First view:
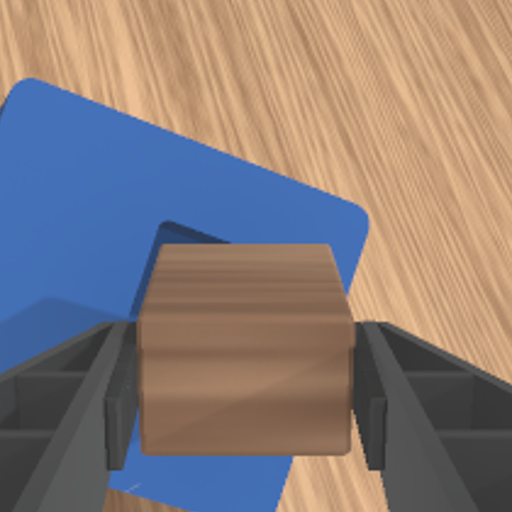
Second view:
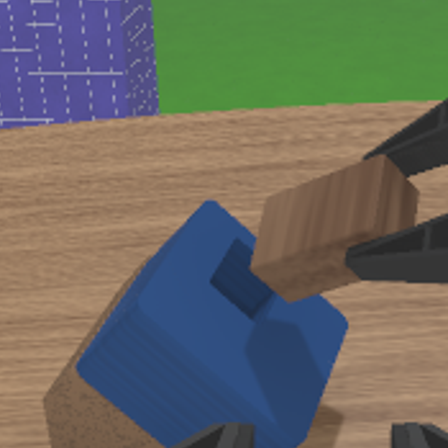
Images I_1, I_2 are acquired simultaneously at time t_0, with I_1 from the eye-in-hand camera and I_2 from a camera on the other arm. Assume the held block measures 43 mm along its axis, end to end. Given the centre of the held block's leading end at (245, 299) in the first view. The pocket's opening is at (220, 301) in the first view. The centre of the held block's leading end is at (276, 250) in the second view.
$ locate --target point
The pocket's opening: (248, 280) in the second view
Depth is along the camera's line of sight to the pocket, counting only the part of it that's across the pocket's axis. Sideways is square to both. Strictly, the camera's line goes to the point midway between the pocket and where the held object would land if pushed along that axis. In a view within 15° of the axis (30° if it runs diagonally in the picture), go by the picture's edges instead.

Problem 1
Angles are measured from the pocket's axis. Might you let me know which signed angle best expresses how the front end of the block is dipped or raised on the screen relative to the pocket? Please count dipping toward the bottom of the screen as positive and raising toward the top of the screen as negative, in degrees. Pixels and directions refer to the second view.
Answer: -20°
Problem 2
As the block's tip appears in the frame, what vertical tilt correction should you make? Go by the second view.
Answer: Tip tilted down
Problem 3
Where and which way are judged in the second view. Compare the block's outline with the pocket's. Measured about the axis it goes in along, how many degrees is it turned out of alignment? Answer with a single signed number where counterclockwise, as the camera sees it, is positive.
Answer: +21 degrees
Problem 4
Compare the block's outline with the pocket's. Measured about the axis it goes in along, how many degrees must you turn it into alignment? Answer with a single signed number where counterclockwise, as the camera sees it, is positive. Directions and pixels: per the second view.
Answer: -21 degrees
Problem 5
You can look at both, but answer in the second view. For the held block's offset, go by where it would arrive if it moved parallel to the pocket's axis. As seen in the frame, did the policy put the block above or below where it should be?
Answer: Above
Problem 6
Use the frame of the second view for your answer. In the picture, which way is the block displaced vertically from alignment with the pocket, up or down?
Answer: Up
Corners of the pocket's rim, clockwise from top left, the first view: (161, 217), (312, 273), (276, 382), (123, 331)
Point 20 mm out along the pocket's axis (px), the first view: (253, 305)
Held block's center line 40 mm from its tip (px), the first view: (245, 381)
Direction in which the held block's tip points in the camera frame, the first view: [0.00, -0.30, 0.95]
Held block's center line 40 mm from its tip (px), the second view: (389, 211)
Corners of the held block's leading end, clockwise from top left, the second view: (265, 199), (301, 231), (287, 301), (249, 269)
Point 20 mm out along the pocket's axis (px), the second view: (290, 240)
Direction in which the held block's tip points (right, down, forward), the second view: [-0.79, 0.16, 0.59]
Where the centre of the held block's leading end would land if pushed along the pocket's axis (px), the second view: (246, 278)
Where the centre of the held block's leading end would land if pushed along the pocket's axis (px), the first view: (222, 296)
